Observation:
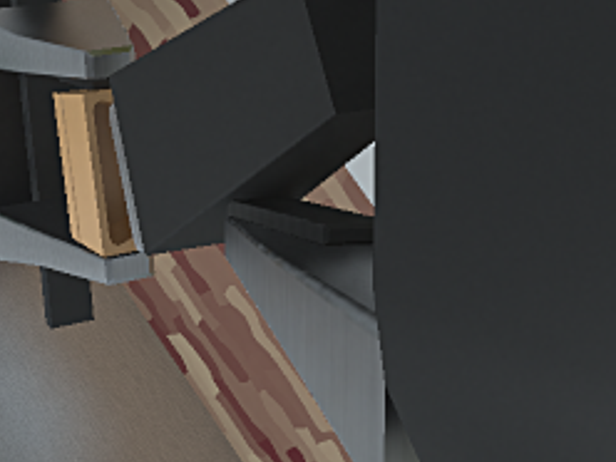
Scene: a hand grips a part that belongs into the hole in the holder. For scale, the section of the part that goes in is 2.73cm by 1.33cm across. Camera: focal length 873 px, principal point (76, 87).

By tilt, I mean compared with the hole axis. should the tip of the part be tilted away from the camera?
no
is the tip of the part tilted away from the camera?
yes
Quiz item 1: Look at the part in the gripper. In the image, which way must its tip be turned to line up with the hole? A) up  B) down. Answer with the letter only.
A
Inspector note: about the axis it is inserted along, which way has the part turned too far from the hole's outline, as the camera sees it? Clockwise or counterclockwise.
clockwise
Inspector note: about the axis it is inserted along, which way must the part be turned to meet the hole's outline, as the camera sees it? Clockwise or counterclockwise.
counterclockwise
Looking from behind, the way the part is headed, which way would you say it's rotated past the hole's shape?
Clockwise.
